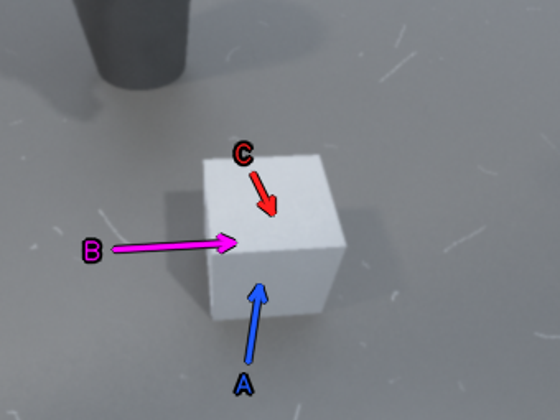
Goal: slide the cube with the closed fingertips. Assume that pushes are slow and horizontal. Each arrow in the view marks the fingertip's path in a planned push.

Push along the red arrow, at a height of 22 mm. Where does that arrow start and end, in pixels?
From (253, 174) to (272, 212)

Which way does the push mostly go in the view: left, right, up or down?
down

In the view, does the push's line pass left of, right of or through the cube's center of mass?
Right of it

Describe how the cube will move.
It slides, and turns clockwise by about 20° (seen from above).
